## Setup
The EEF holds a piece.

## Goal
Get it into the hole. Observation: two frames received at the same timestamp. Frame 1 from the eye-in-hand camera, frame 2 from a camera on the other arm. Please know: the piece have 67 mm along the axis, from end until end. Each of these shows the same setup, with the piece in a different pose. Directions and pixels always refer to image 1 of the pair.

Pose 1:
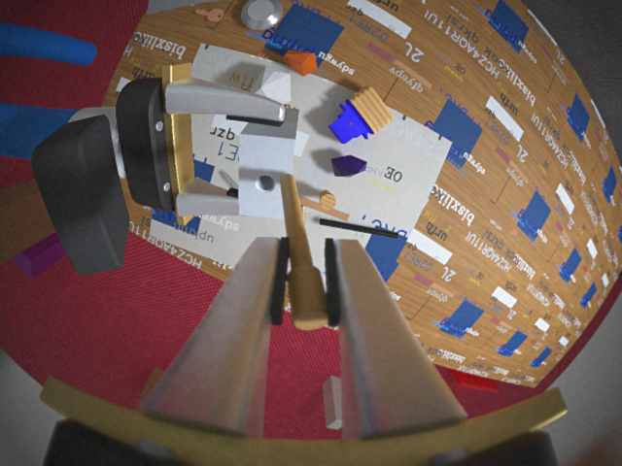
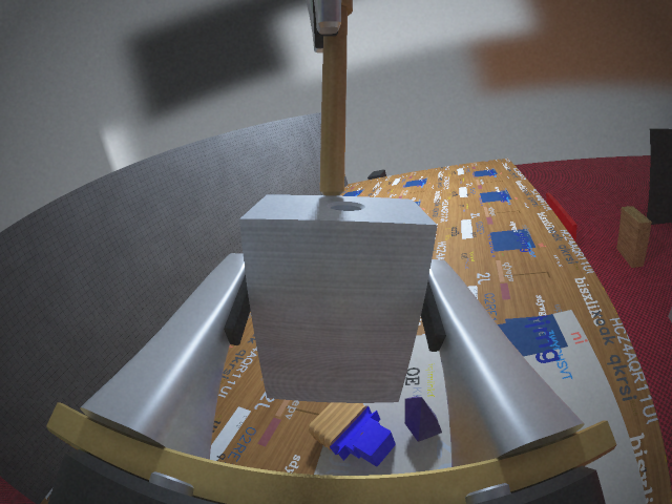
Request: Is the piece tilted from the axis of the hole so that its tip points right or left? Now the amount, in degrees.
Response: Left, 8°

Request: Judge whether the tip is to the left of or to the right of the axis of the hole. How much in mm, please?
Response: Right, 8.6 mm

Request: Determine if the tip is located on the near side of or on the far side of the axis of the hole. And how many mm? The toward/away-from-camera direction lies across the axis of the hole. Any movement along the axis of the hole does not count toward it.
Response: Near side, 4.4 mm
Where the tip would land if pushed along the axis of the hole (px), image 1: (287, 178)

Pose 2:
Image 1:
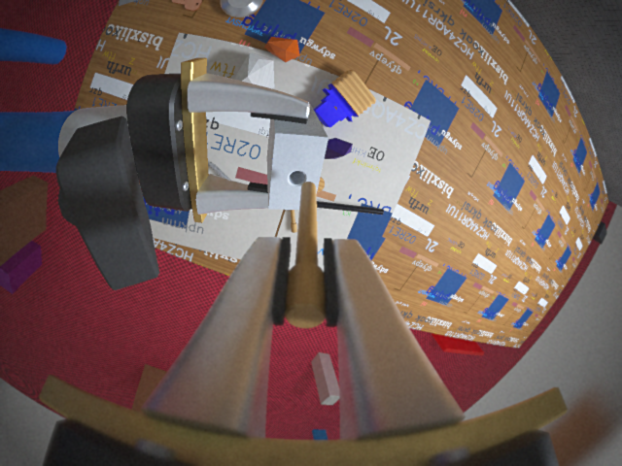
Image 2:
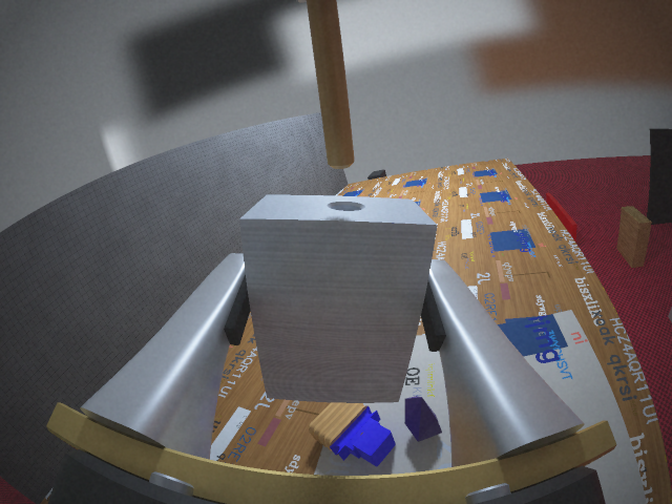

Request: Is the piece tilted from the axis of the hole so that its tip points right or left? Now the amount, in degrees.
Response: Right, 7°

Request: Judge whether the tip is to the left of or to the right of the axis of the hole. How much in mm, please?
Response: Right, 4.1 mm

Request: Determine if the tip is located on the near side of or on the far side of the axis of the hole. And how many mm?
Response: 0.0 mm
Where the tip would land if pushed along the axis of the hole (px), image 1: (305, 176)

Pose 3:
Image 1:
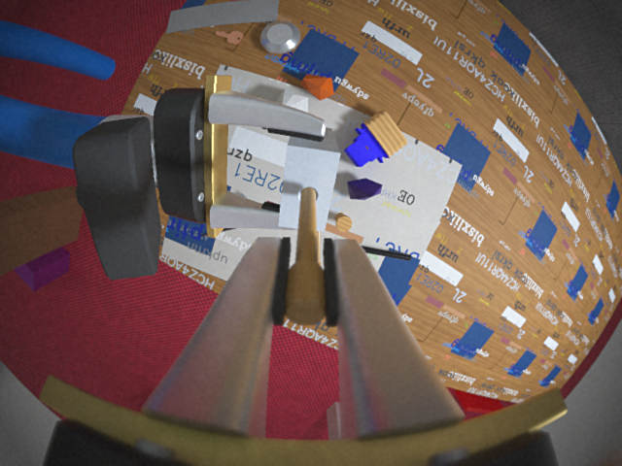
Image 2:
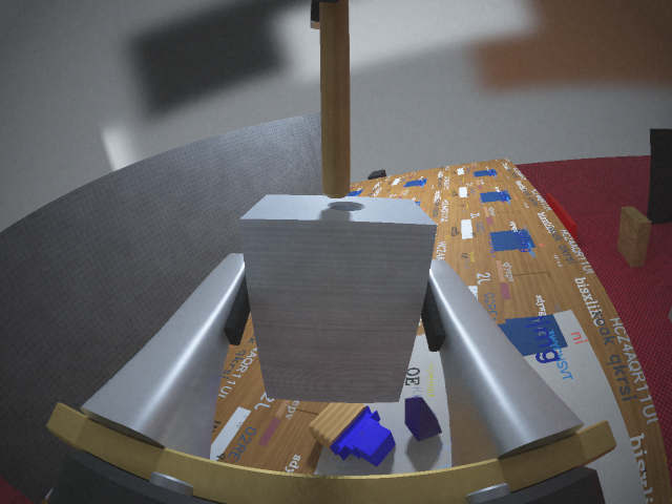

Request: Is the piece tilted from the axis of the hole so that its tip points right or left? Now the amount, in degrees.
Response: 0°

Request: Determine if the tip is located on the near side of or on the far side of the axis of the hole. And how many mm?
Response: Near side, 2.3 mm
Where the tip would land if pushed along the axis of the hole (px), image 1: (308, 190)

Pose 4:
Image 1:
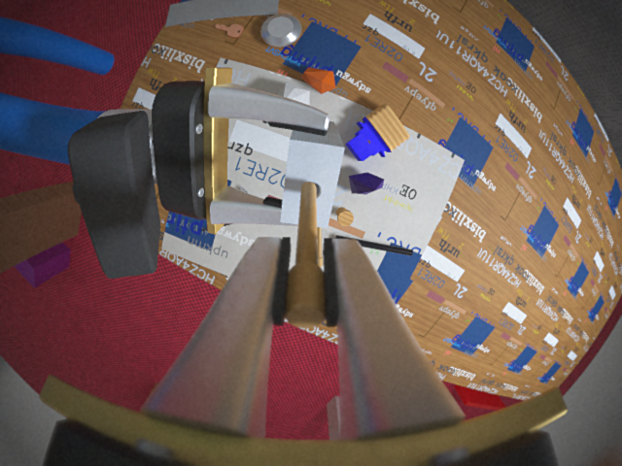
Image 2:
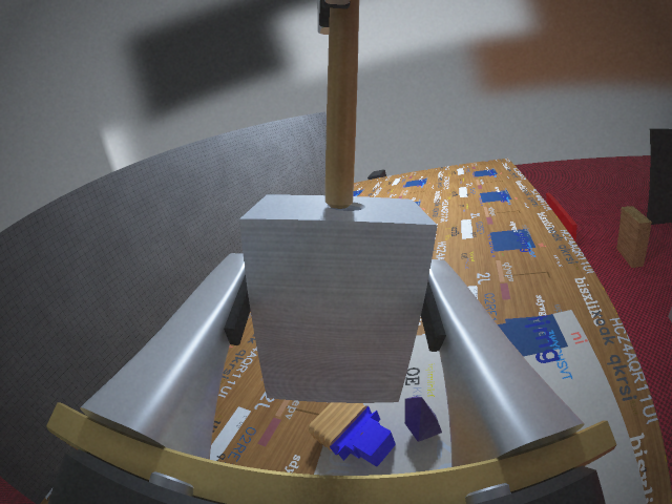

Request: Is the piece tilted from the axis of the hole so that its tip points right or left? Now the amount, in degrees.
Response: 0°

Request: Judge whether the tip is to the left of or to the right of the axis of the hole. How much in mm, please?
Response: Left, 1.1 mm

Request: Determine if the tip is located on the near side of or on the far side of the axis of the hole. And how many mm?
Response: Near side, 1.9 mm
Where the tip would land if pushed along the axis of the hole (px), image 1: (308, 186)

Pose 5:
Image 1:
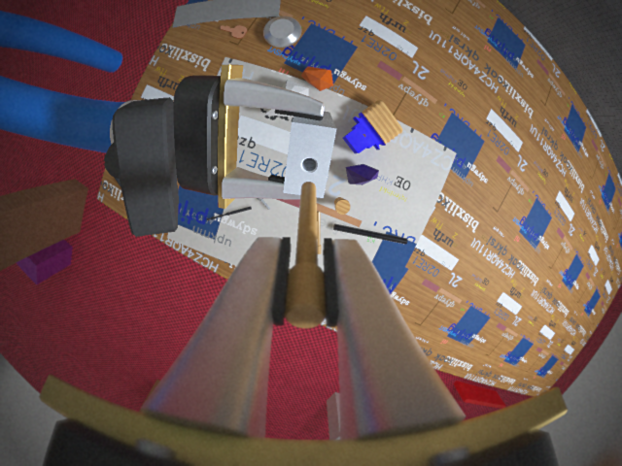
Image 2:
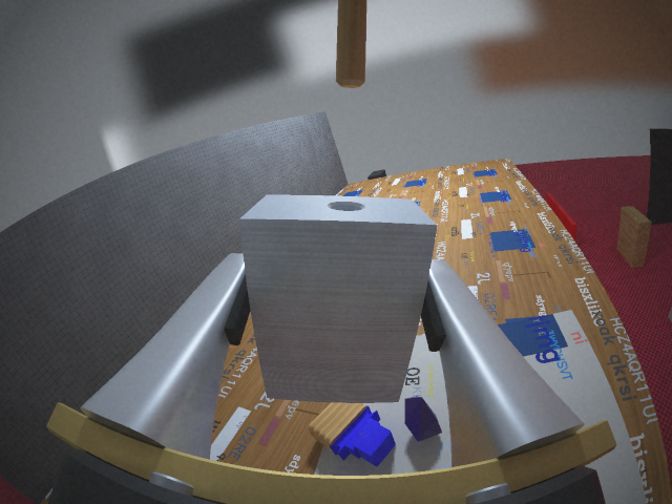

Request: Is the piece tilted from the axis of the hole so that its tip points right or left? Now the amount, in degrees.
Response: 0°

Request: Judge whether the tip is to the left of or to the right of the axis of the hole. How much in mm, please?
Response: 0.0 mm

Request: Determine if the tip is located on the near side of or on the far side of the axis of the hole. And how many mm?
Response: 0.0 mm
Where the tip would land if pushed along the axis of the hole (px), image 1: (309, 165)

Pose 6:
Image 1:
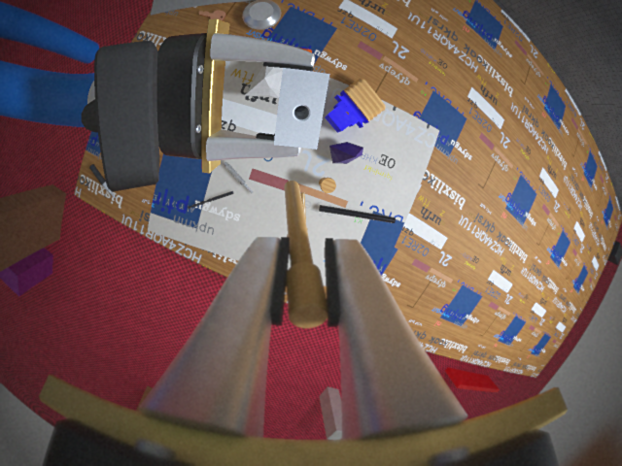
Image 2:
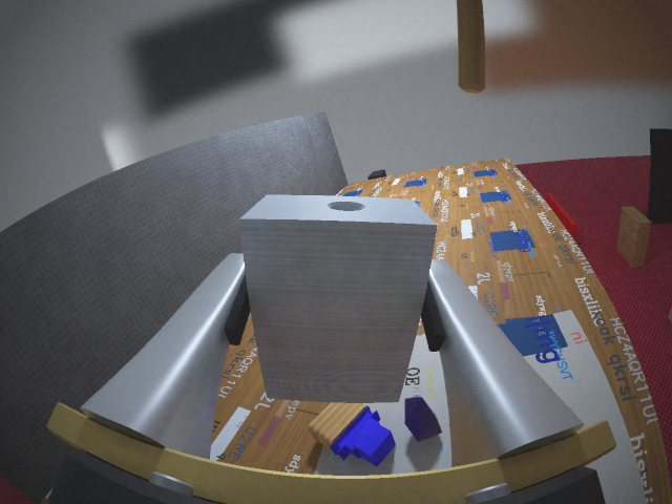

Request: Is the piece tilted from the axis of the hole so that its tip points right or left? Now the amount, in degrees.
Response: Left, 2°

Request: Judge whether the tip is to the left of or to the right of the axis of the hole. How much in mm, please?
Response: Left, 8.8 mm

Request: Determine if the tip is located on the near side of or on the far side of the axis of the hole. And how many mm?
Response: Far side, 25.5 mm
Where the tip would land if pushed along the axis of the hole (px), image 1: (290, 162)
